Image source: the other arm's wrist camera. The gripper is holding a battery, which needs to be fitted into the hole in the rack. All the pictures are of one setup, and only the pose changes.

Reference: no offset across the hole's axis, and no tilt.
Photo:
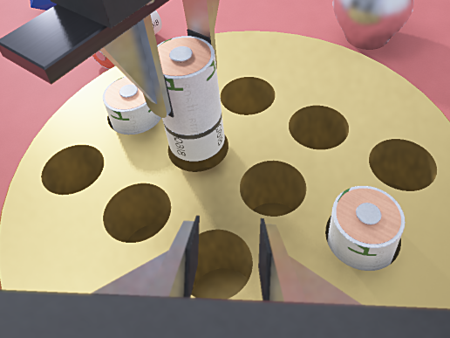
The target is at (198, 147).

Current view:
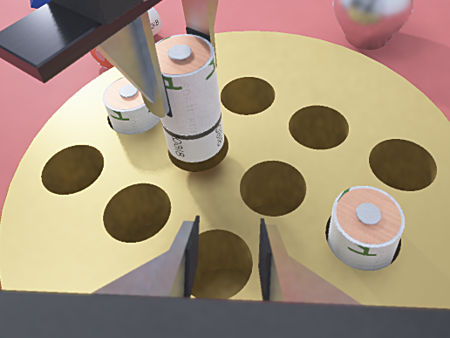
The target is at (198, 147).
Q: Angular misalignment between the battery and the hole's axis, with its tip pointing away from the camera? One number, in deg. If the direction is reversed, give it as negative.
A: 0
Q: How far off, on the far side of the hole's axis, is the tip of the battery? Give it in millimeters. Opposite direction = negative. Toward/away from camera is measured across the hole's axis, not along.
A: -3.0
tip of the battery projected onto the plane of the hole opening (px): (198, 152)

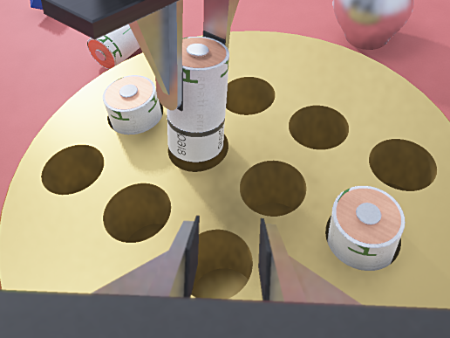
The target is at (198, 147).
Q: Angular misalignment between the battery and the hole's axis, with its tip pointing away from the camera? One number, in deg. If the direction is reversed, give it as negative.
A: -6
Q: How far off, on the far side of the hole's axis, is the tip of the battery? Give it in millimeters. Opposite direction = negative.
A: 0.9
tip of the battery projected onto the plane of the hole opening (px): (196, 145)

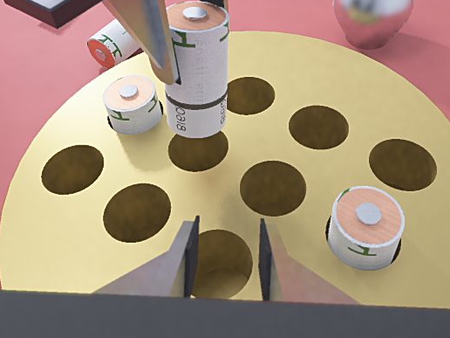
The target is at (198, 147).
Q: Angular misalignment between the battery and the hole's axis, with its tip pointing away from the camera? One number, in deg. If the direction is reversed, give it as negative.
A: -7
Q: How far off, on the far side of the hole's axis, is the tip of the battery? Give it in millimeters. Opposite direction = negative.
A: -1.8
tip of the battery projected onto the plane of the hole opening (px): (202, 149)

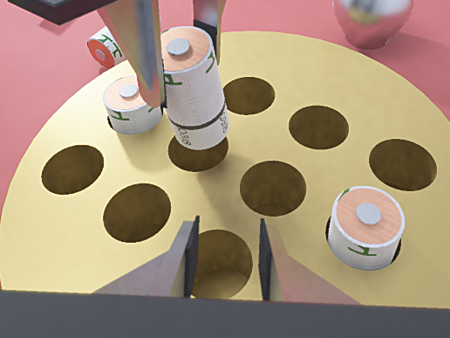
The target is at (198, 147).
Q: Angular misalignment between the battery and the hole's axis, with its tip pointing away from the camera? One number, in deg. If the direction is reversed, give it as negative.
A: 5
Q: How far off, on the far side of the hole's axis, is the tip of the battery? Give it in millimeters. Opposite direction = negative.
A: 2.5
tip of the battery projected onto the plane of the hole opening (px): (204, 141)

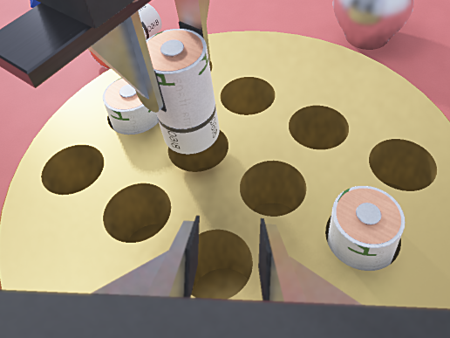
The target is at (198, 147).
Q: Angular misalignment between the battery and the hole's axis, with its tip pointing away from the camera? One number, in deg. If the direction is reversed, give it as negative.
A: 3
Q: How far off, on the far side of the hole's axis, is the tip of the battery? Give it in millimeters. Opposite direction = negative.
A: 1.9
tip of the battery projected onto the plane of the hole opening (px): (194, 144)

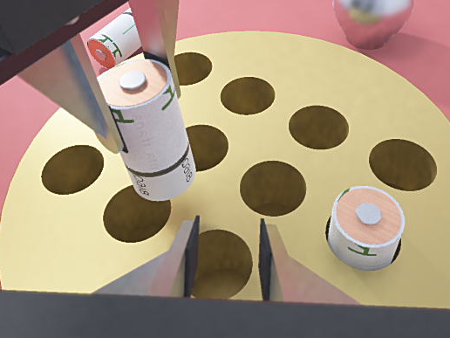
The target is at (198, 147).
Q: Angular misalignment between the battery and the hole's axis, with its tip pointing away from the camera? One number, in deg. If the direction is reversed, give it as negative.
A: -3
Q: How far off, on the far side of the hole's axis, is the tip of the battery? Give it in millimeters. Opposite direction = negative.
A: -23.2
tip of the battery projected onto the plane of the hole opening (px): (170, 196)
